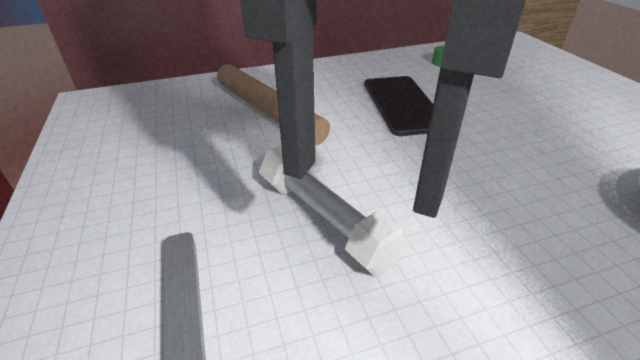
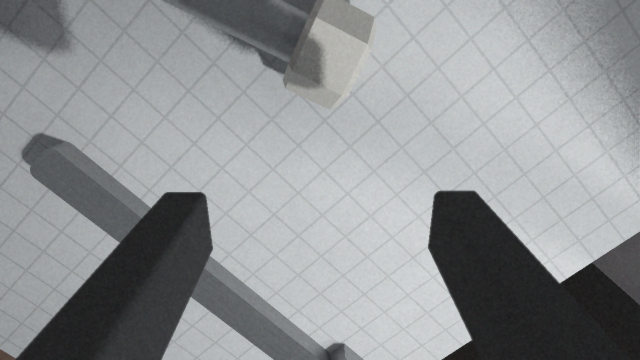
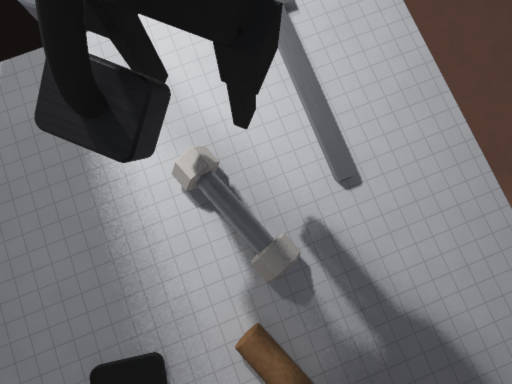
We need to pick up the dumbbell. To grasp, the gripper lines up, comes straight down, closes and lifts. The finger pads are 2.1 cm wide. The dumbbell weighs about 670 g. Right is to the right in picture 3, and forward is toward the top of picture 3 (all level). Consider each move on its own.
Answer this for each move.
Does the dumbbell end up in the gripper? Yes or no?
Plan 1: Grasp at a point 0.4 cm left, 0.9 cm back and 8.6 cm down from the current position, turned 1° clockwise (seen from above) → No
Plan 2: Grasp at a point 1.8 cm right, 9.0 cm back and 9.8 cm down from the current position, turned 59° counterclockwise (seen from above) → Yes
